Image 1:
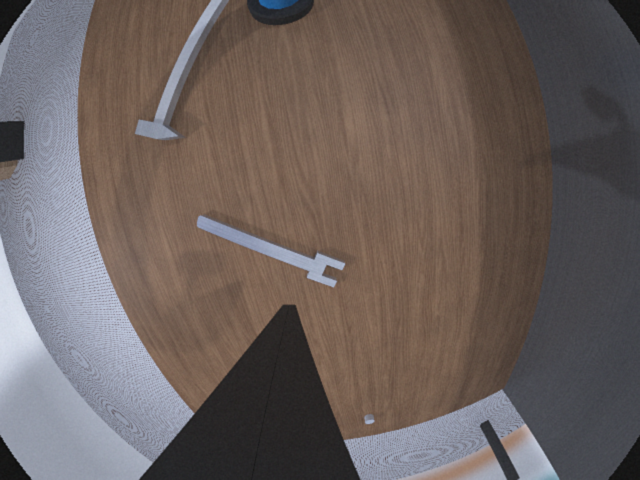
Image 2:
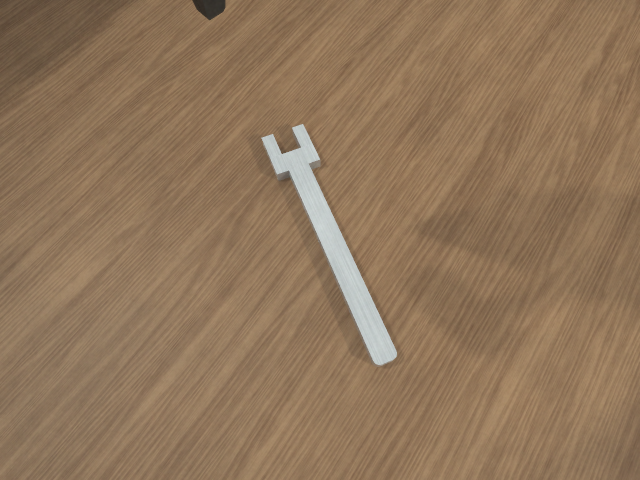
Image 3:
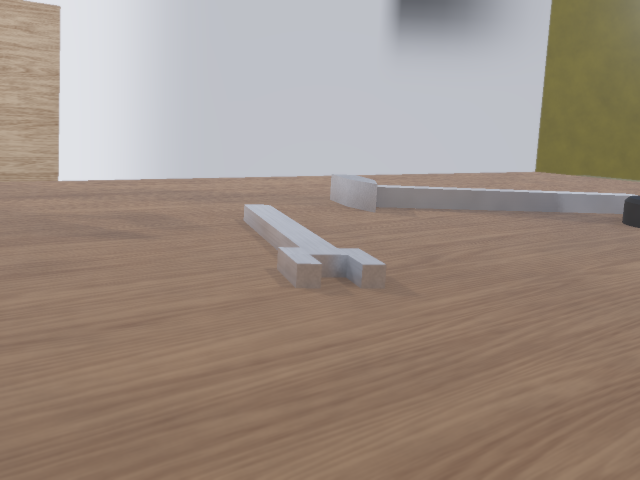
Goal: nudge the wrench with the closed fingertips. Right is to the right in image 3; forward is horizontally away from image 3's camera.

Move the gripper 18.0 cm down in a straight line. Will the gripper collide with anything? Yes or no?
Yes
